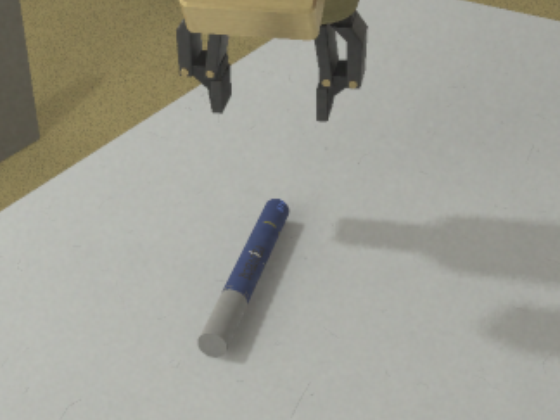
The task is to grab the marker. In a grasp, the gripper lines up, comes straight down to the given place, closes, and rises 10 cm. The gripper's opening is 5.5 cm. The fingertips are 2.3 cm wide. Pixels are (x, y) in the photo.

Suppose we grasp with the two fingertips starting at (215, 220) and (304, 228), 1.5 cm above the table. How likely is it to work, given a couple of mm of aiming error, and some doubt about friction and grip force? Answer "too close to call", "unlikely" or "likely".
unlikely
